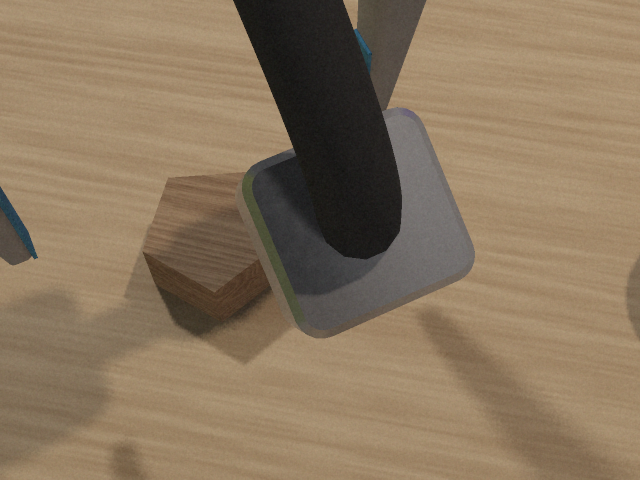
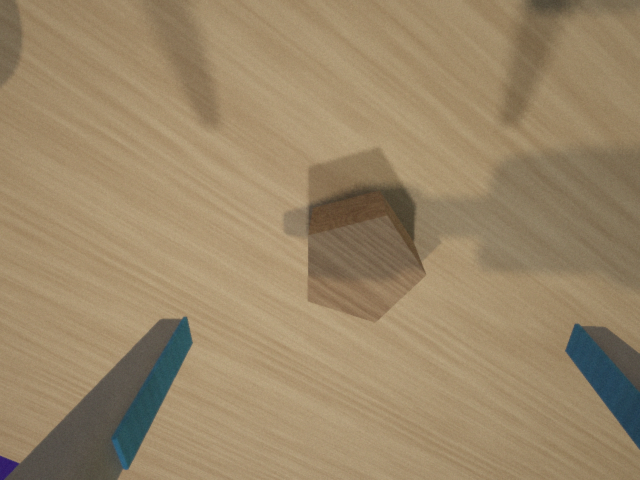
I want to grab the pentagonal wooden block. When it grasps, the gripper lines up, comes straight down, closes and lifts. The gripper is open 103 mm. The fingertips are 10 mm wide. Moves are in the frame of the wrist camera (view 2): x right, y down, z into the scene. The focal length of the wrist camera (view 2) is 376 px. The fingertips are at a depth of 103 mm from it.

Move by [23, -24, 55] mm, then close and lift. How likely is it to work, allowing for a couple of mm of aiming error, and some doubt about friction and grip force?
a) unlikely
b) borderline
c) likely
c

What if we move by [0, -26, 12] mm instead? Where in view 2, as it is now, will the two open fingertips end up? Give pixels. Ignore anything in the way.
[204, 238] and [541, 240]

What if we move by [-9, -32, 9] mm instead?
[171, 216] and [519, 218]
